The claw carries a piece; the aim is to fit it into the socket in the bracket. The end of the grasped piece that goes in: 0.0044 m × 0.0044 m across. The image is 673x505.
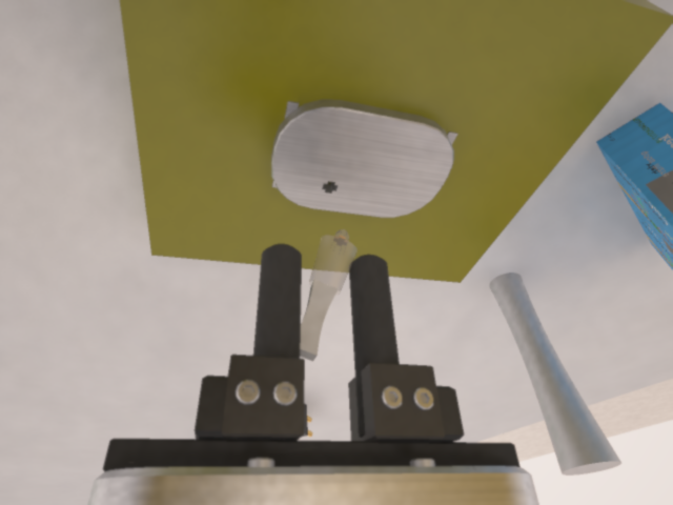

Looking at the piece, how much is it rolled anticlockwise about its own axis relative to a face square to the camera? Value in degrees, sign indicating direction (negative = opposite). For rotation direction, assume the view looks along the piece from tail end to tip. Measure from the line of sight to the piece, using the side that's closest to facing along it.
-3
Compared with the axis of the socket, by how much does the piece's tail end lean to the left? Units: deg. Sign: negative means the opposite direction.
21
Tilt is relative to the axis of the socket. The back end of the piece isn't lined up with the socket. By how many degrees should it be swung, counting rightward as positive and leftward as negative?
+21°
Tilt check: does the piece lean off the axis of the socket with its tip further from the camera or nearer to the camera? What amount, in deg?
Nearer, 2°
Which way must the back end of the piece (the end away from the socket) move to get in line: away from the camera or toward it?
Toward it
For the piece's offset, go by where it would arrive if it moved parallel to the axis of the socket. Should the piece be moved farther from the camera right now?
No
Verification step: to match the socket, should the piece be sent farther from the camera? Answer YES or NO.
NO
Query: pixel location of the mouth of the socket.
(329, 187)
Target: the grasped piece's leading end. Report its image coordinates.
(343, 231)
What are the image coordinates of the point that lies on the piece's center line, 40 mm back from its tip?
(304, 345)
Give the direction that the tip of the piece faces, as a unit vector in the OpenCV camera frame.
[0.28, -0.77, 0.57]
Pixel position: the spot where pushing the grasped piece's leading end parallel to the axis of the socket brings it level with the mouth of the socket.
(339, 202)
